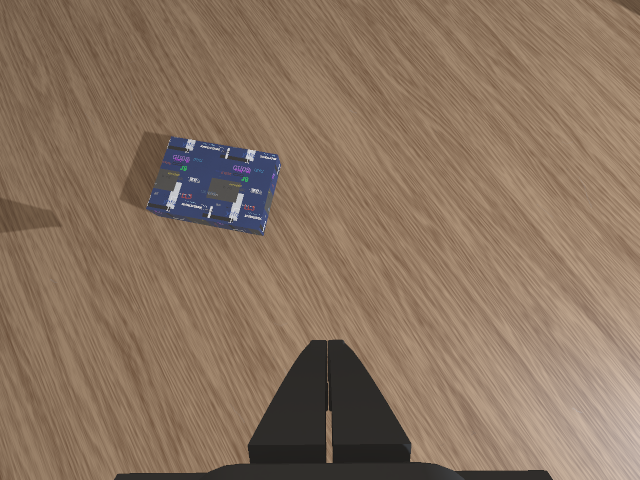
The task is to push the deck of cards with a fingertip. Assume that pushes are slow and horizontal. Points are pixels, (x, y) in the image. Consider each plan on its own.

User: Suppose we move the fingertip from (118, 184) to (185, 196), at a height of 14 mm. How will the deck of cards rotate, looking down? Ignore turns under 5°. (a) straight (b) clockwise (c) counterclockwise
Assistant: c

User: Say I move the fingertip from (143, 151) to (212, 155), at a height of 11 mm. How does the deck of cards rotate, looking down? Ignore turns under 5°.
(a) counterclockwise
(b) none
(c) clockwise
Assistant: c

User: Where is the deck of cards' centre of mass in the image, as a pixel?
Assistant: (216, 185)

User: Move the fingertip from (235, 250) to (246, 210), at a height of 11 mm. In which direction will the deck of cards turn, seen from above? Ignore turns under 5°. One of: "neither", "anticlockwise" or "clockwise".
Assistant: anticlockwise

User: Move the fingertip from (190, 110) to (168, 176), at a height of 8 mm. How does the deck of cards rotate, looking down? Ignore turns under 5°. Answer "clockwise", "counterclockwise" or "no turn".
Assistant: counterclockwise

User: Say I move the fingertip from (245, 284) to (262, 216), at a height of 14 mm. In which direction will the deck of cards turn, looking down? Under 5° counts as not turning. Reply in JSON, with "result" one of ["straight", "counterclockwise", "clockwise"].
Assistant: {"result": "counterclockwise"}
